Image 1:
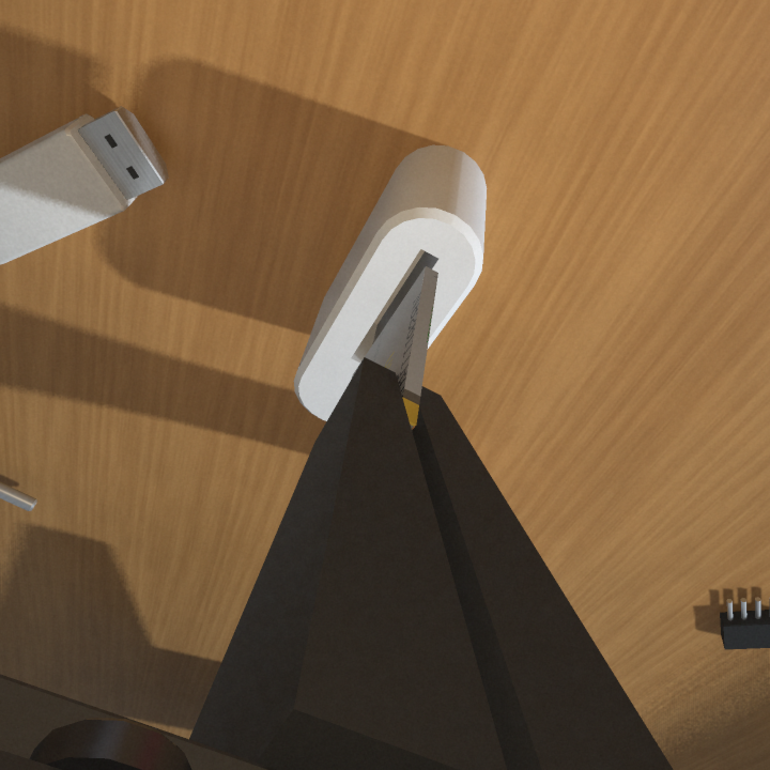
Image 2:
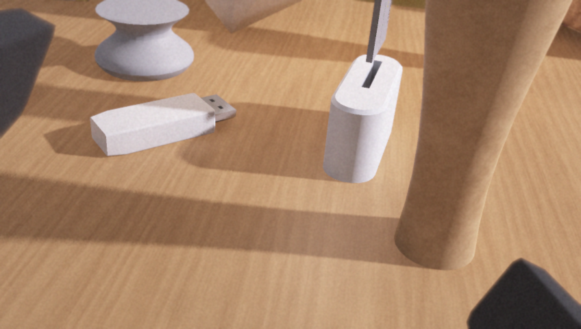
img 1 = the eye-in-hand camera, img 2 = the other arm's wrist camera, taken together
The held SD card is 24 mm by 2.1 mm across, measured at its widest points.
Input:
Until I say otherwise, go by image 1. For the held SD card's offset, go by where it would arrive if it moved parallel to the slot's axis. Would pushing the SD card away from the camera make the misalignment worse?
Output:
No

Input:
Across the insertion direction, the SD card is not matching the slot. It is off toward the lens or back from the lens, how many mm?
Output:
Toward the lens, 2.5 mm.
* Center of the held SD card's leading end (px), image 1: [392, 326]
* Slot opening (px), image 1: [392, 311]
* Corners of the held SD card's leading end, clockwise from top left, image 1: [425, 265], [438, 272], [364, 379], [352, 374]
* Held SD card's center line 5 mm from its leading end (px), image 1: [388, 346]
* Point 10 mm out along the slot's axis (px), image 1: [383, 348]
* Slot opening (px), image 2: [371, 73]
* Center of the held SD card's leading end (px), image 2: [375, 50]
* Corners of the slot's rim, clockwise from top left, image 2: [373, 59], [382, 61], [369, 88], [359, 86]
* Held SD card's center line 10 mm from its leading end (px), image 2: [380, 21]
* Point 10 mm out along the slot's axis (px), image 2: [376, 45]
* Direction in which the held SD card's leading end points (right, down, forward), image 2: [-0.08, 0.85, 0.52]
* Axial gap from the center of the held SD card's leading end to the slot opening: 7.3 mm
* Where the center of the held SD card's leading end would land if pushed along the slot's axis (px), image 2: [372, 70]
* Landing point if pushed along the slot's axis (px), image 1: [398, 300]

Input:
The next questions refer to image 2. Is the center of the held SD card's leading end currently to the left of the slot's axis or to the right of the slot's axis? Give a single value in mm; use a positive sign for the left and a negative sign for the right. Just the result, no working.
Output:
-0.2
